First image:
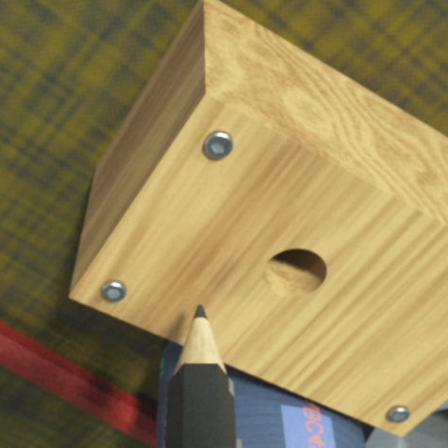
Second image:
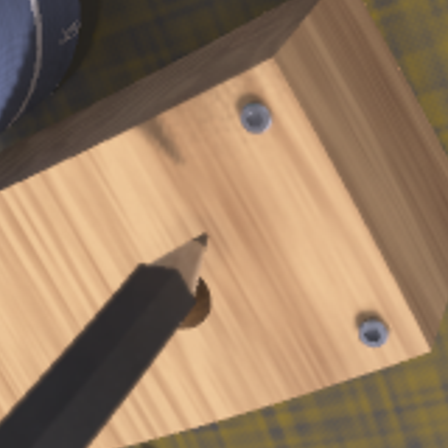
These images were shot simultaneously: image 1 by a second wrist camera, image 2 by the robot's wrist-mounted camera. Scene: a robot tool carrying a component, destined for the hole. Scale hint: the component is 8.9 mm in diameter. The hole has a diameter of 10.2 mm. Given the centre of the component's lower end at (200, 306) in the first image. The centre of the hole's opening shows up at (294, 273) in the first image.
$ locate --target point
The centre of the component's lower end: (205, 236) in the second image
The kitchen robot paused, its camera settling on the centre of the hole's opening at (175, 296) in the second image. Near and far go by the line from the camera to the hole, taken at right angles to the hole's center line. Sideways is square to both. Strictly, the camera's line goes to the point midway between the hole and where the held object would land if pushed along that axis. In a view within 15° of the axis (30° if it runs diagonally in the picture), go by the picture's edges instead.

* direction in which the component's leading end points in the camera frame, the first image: [-0.01, -0.58, 0.81]
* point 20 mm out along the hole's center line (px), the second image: (113, 376)
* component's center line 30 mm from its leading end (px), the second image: (102, 367)
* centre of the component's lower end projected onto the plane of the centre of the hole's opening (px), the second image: (223, 211)
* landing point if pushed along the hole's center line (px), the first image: (200, 276)
